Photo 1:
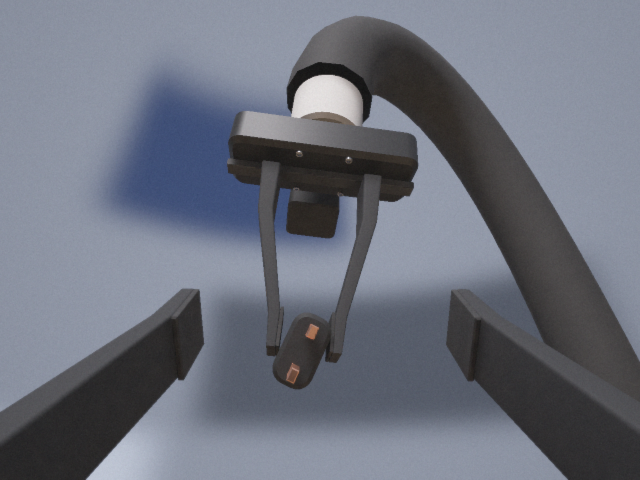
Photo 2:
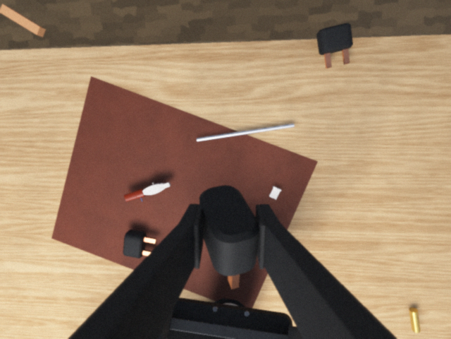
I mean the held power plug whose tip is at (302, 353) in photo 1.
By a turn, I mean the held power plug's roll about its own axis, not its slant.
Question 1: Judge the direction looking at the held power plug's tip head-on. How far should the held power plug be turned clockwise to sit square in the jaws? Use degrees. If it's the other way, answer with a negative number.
-19
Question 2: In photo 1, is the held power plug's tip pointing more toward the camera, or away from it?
Toward
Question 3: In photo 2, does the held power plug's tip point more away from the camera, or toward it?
Away
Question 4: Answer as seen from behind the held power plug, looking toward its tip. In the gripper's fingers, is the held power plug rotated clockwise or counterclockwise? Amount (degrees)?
Counterclockwise, 19 deg
